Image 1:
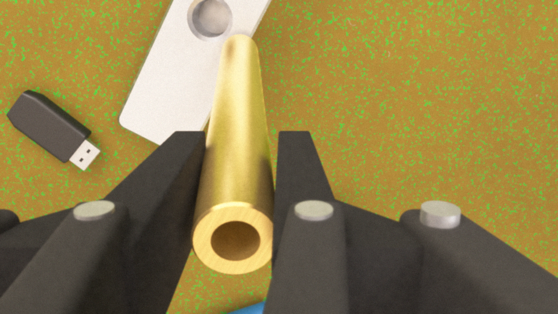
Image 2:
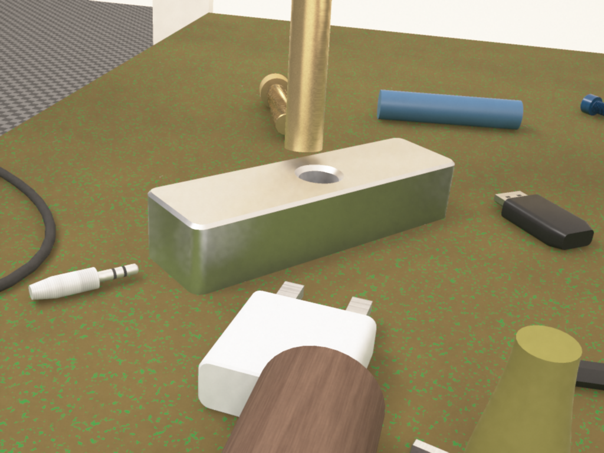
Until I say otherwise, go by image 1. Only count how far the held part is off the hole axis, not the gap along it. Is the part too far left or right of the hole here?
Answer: right
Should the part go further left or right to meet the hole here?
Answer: left
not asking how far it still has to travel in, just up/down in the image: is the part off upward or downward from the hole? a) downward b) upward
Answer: a
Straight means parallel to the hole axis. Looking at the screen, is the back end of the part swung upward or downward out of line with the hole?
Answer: downward
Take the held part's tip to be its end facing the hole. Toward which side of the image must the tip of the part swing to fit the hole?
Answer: Right
